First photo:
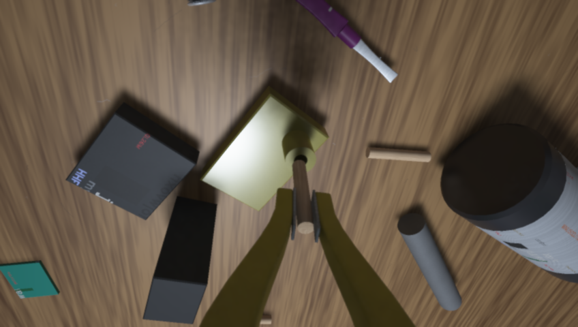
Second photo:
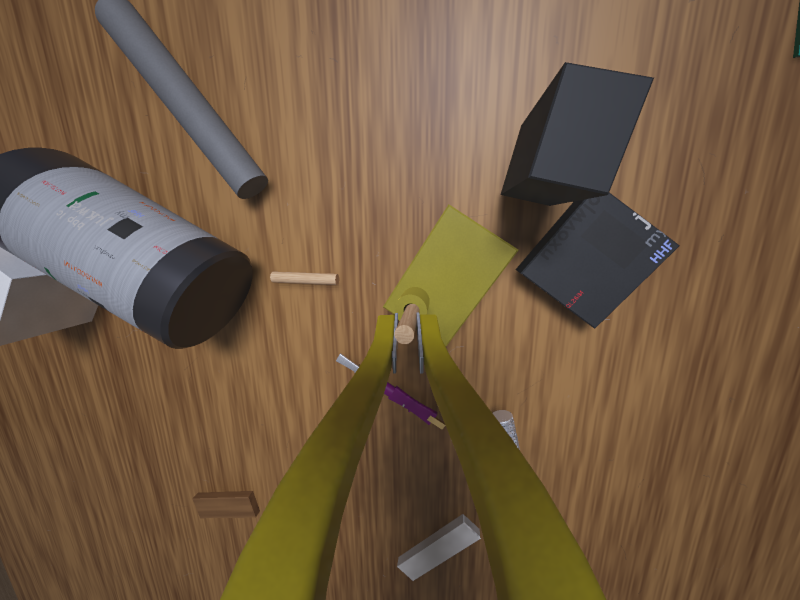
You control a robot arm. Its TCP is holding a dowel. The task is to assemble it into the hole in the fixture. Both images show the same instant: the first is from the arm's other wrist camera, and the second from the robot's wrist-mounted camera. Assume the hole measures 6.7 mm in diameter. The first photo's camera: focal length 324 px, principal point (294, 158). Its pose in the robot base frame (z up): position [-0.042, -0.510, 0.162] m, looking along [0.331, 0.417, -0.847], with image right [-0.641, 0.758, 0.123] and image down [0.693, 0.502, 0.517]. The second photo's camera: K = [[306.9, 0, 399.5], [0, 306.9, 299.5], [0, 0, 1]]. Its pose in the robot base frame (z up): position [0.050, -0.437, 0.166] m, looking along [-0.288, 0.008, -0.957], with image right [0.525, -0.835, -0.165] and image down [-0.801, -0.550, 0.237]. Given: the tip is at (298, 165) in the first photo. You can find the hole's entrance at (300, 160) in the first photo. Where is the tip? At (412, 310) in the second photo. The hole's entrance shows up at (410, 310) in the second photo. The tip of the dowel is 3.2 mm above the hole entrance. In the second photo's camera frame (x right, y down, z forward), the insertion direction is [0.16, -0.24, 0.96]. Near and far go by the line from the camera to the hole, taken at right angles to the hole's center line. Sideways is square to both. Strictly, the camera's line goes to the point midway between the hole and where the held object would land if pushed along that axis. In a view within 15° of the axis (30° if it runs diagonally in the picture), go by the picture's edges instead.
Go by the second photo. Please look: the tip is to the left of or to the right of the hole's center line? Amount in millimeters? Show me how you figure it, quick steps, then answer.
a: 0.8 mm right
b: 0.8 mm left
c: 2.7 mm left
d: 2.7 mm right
Tip at (412, 310), hole at (410, 310)
Gap along the axis ≈ 3.2 mm
Pushed straight in, it lands at (413, 308)
Its miss has a component of 1.7 px to the right
Scale that way ≈ 2.17 px/mm
Offset = 1.7 / 2.17 = 0.8 mm
=> a

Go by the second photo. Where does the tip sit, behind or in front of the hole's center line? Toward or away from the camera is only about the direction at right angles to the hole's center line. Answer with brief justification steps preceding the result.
The second photo: tip at (412, 310), hole at (410, 310)
The first photo: tip at (298, 165), hole at (300, 160)
Let g be the gap along the axis, d the offset away from the second photo's camera, and s the offset to the right in the second photo
s ≈ 0.8 mm
In the second photo it looks -0.2 mm out along the axis: 0.3 g + 0.95 d - 0.01 s = -0.2
In the first photo it looks 2.0 mm out along the axis: 0.54 g - 0.59 d - 0.6 s = 2.0
Solving: g = 3.3 mm, d = -1.2 mm
=> In front

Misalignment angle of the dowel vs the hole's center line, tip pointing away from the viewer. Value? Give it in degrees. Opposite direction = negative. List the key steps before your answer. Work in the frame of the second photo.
If it were straight, the dowel would be seen about 17° from end-on
It's seen about 12° from end-on
Its tail end leans 17 - 12 = 5° toward the viewer, so its tip points away from the viewer
=> 5
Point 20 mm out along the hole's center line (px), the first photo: (307, 185)
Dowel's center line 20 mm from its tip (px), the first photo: (302, 193)
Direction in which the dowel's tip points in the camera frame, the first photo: [-0.05, -0.58, 0.81]
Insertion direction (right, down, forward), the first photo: [-0.12, -0.52, 0.85]
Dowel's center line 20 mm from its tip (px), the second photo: (408, 321)
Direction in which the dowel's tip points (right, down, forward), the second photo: [0.11, -0.16, 0.98]
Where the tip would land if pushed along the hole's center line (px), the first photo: (297, 161)
